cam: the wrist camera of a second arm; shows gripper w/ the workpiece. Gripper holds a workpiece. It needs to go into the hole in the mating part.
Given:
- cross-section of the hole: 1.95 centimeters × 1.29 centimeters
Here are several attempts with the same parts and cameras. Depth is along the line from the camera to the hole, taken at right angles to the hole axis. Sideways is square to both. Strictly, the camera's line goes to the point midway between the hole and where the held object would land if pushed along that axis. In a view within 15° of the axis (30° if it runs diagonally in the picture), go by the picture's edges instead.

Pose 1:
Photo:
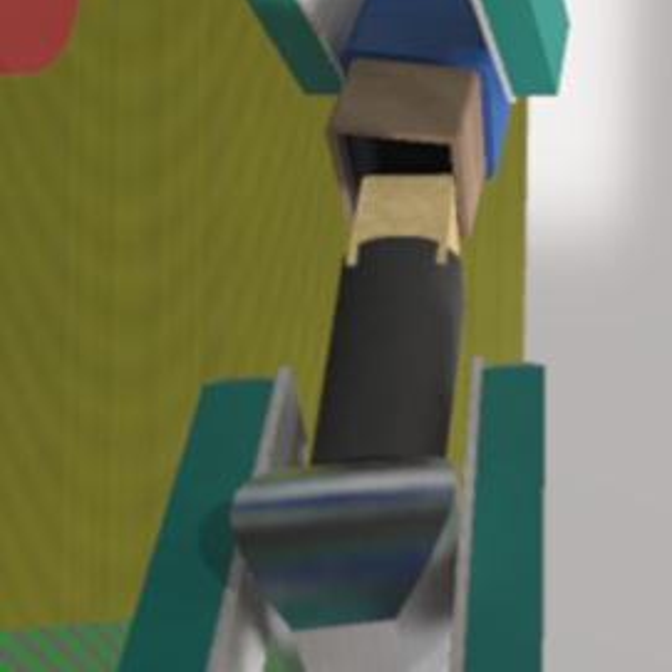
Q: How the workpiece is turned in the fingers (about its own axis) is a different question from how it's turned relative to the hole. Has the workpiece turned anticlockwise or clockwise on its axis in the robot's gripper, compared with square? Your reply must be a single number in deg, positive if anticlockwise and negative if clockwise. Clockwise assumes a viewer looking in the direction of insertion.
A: 0

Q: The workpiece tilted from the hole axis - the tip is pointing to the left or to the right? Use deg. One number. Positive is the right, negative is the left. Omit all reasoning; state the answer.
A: -6
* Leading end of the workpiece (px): (414, 220)
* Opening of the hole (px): (401, 187)
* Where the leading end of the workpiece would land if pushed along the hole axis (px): (427, 176)

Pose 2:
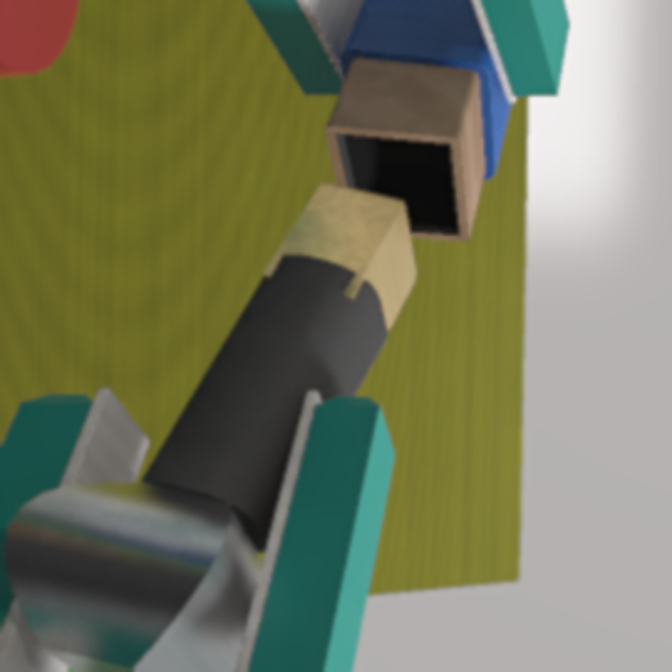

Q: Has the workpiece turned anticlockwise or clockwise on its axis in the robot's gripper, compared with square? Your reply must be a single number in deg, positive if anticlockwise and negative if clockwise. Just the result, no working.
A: 0

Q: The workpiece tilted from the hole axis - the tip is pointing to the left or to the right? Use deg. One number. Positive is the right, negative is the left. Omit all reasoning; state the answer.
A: 11
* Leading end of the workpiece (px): (373, 229)
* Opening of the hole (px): (401, 187)
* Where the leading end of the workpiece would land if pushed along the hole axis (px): (386, 186)

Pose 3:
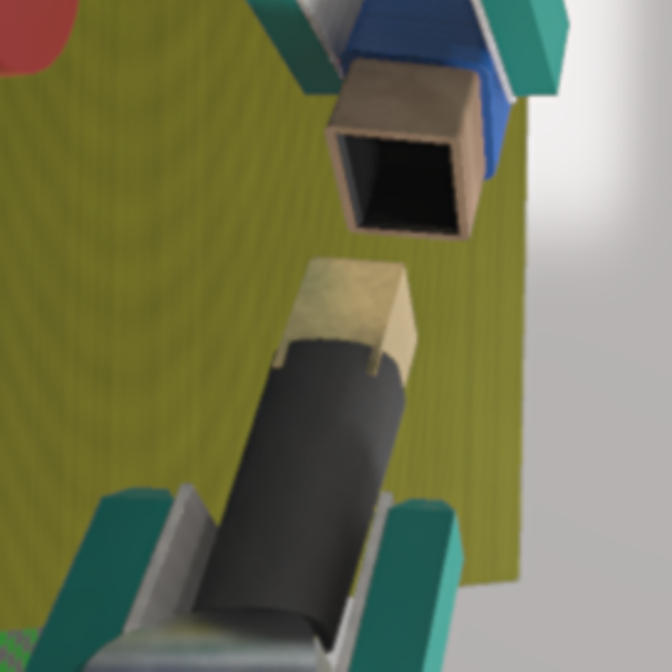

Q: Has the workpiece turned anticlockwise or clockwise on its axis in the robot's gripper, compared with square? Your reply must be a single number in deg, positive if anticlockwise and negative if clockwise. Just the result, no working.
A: 0

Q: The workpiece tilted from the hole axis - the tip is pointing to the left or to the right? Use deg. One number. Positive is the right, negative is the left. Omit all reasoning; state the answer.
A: 0
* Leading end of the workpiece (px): (368, 296)
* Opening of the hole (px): (401, 187)
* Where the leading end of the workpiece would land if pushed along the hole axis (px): (401, 187)

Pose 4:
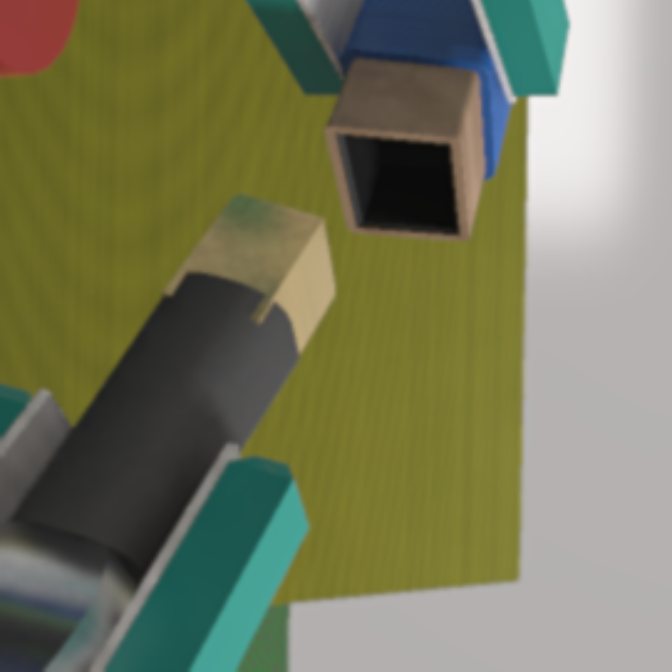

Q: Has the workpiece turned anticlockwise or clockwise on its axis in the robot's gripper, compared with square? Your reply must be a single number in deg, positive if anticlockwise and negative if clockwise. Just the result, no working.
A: 0

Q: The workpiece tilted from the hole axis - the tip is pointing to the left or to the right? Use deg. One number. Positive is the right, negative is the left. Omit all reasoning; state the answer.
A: 11
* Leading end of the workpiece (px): (289, 243)
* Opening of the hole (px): (401, 187)
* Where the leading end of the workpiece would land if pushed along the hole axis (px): (319, 165)

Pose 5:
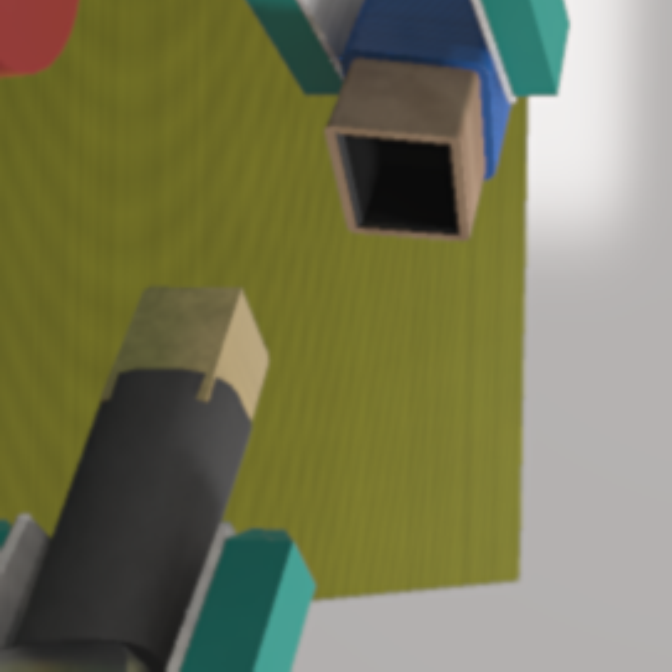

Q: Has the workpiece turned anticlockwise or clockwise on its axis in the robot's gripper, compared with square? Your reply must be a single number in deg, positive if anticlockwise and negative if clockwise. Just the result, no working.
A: 0

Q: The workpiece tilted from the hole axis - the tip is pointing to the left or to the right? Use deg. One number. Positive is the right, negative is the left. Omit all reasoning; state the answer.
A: -4
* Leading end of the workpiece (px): (211, 322)
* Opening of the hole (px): (401, 187)
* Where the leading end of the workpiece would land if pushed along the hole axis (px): (261, 203)

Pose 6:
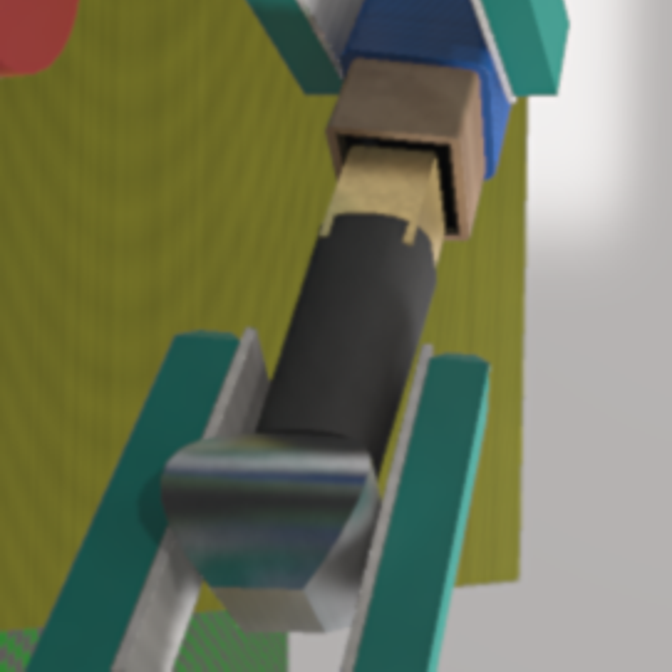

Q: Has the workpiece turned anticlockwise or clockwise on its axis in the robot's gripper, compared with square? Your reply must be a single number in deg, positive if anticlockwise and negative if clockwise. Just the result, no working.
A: 4

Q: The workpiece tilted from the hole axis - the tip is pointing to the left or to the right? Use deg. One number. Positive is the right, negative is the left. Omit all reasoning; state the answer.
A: 0
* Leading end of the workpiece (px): (401, 187)
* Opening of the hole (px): (401, 187)
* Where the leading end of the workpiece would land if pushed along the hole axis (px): (401, 186)

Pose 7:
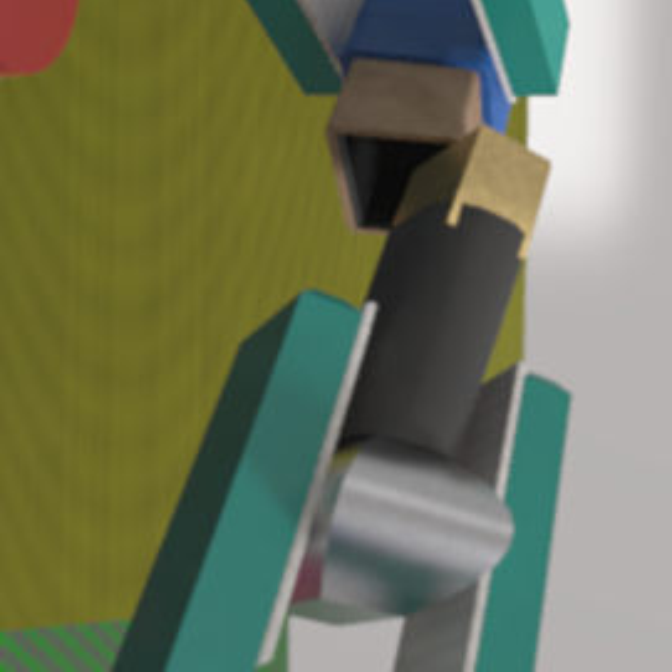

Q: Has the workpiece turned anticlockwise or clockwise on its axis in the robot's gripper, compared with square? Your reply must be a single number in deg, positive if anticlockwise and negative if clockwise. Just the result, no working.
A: 0

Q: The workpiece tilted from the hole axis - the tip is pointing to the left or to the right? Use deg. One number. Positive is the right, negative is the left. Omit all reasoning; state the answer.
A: 4
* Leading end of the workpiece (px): (483, 163)
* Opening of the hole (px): (401, 187)
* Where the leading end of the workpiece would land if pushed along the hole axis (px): (485, 155)

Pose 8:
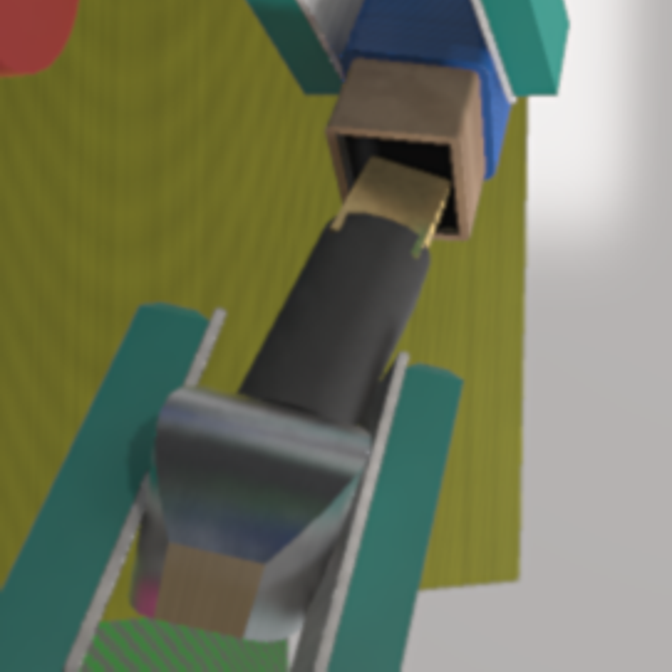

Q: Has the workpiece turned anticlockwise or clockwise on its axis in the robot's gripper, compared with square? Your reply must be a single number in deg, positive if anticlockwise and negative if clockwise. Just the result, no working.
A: 6

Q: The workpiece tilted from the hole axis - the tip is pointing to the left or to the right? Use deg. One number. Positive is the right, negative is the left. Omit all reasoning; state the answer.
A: 7
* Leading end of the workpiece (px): (398, 211)
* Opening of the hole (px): (401, 187)
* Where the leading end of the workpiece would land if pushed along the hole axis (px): (402, 198)
